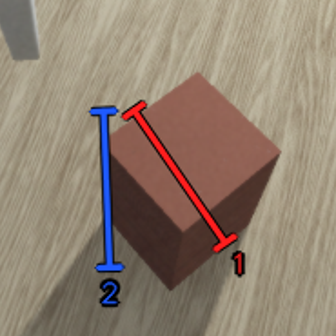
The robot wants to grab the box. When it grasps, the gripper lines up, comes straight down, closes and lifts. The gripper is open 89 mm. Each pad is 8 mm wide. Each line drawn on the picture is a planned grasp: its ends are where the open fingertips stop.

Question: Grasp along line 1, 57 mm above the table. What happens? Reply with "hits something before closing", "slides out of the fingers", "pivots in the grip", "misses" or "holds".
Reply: holds
